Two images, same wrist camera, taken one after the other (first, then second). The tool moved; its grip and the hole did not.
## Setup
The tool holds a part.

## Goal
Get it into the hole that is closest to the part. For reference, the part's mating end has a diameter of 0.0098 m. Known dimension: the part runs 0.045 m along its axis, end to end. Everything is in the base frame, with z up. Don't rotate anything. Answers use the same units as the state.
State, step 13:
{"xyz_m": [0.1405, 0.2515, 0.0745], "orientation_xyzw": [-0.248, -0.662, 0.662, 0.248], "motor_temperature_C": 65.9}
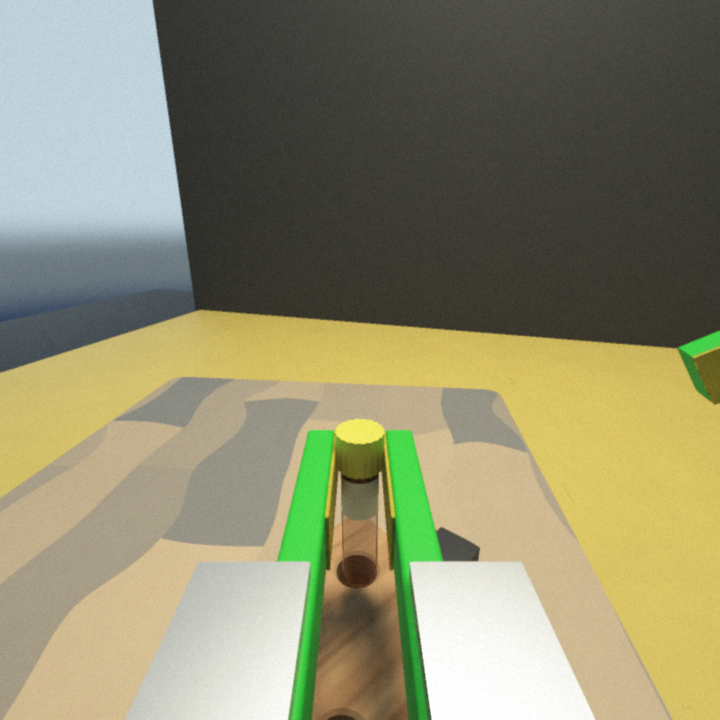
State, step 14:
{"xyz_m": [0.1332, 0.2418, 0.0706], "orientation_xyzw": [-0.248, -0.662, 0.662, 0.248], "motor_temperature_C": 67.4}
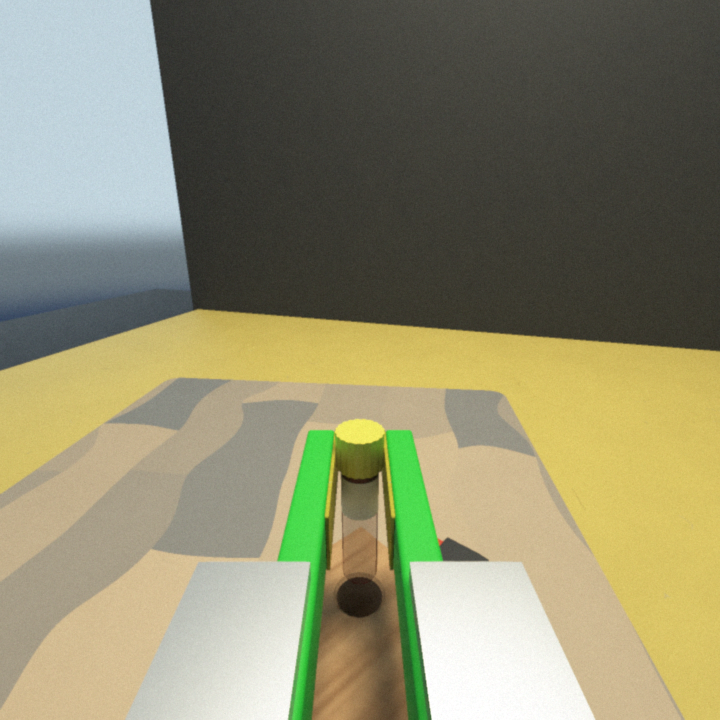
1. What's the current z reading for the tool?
0.0706 m
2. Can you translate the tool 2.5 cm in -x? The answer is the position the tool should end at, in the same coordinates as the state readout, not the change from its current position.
[0.1082, 0.2418, 0.0706]
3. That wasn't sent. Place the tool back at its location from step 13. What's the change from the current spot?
[0.0073, 0.0097, 0.0039]
